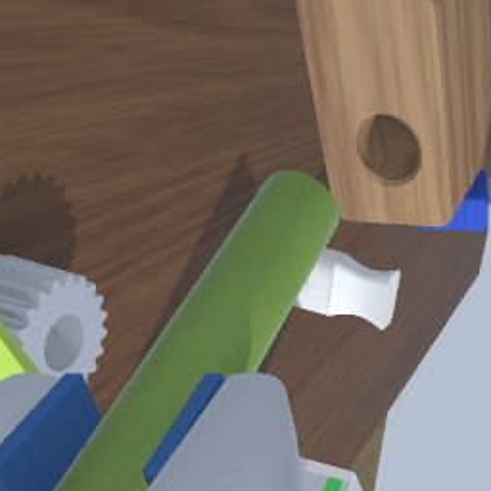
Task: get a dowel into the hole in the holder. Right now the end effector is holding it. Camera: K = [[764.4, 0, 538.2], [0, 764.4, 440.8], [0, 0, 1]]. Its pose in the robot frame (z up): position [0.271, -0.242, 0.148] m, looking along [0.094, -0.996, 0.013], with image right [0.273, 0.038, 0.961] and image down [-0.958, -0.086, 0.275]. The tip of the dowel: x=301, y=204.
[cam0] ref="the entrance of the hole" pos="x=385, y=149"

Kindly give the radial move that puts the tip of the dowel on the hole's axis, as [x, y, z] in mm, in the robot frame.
[-1.4, -1.5, 3.1]
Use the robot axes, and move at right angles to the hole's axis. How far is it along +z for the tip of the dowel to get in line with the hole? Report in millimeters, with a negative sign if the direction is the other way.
3.1
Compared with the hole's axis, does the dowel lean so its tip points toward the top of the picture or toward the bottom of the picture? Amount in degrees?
up, 12.1°
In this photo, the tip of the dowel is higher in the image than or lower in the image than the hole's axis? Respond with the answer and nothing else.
higher
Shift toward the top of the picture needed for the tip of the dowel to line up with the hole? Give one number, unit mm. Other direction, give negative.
-2.6
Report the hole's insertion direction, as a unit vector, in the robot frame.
[0.73, -0.69, -0.01]
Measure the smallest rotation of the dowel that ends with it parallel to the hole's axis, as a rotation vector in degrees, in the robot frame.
[-1, -1, -12]
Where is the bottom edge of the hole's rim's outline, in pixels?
x=390, y=182
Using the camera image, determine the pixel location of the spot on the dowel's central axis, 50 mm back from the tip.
x=136, y=472
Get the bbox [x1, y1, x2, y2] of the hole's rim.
[354, 115, 417, 181]
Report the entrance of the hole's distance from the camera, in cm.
15.2 cm
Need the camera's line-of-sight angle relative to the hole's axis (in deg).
27.7°
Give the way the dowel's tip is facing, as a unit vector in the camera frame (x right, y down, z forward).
[0.18, -0.78, 0.60]
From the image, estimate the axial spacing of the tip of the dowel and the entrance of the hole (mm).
31.5 mm
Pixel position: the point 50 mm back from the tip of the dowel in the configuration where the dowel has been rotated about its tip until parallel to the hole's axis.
x=107, y=405
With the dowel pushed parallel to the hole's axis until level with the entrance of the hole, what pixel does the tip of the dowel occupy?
x=370, y=134
